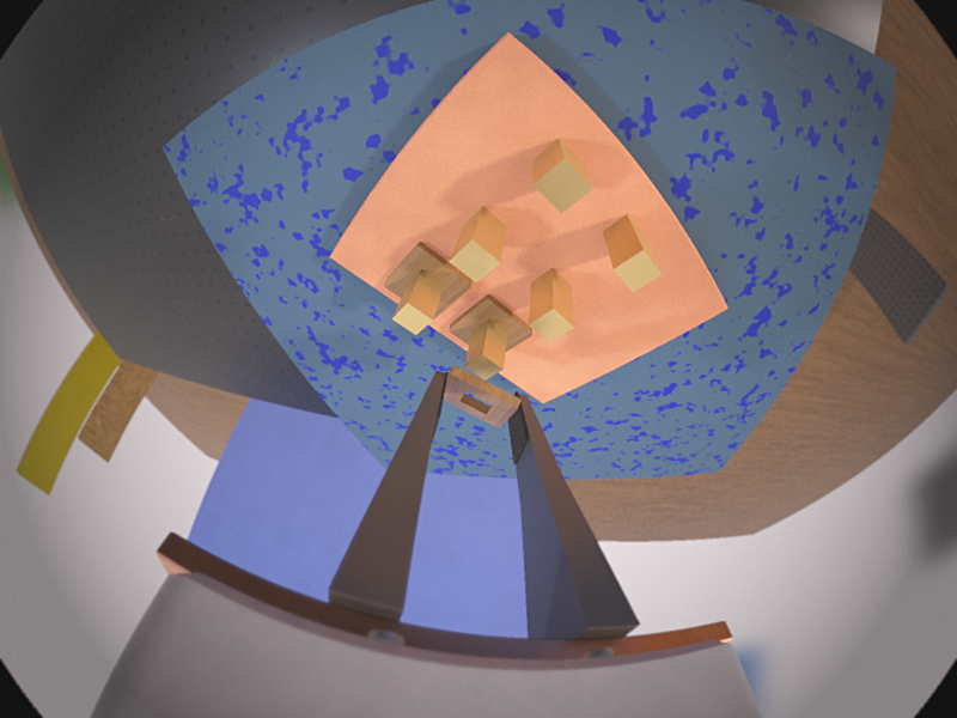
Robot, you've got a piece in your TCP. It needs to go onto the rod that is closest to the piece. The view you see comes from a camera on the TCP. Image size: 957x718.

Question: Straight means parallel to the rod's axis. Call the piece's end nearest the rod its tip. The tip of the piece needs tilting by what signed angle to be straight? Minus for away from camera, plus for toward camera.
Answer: -11°
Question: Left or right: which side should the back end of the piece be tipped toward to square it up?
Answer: Right
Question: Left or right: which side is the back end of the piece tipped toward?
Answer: Left
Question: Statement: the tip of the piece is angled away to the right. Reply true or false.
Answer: true
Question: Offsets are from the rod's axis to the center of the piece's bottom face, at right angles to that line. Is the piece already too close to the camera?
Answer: No
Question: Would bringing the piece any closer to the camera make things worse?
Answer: No
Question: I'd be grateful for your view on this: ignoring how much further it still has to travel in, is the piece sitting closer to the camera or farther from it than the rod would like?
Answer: farther
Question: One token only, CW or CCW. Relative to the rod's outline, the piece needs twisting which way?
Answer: CW
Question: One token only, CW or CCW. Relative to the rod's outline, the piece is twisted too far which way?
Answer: CCW
